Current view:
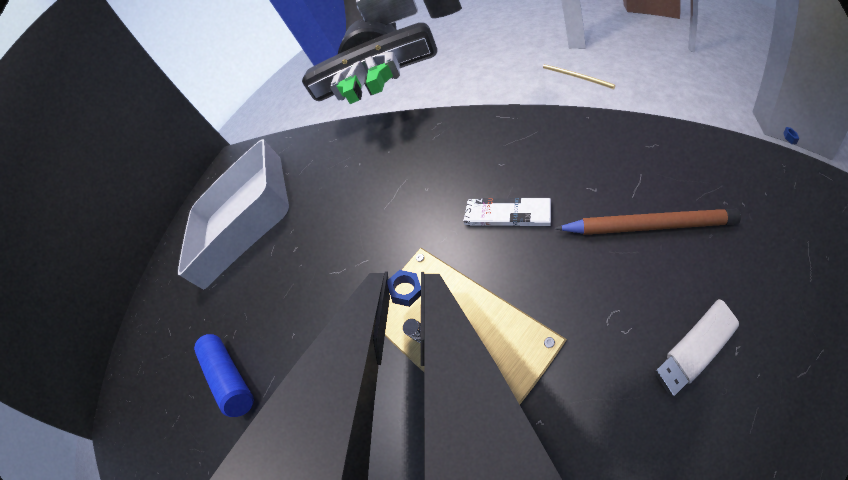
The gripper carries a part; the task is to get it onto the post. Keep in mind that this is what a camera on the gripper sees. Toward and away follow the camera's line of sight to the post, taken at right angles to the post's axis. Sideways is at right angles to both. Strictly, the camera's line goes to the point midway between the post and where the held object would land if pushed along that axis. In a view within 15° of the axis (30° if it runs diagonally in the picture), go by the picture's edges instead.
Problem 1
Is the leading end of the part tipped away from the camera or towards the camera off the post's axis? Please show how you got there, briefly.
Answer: Leading end at [404, 292]
10 mm back along its center line: [403, 280]
If it were straight, that would be at [394, 282]
The difference has a component of 4.9 px towards the camera
At about 2.02 px/mm, that's 4.9 / 2.02 = 2.4 mm
Its tail end leans asin(2.4 / 10) = 14° that way, so its leading end points away from the camera
Answer: Away
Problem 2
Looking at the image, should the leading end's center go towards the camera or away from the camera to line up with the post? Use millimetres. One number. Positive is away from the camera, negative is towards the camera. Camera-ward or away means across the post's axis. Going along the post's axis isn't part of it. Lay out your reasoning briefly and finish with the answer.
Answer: Leading end at [404, 292], post at [410, 326]
Gap along the axis ≈ 7.0 mm
Pushed straight on, it lands at [411, 298]
Its miss has a component of 17.6 px away from the camera
Scale that way ≈ 1.96 px/mm
Offset = 17.6 / 1.96 = 9.0 mm
Answer: -9.0
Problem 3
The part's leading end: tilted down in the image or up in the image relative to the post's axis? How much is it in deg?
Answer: Down, 16°
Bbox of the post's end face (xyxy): [402, 318, 418, 335]
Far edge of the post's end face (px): [404, 321]
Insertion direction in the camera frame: [0.36, 0.51, 0.78]
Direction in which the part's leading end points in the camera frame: [0.00, 0.58, 0.82]
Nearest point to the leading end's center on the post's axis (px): [403, 321]
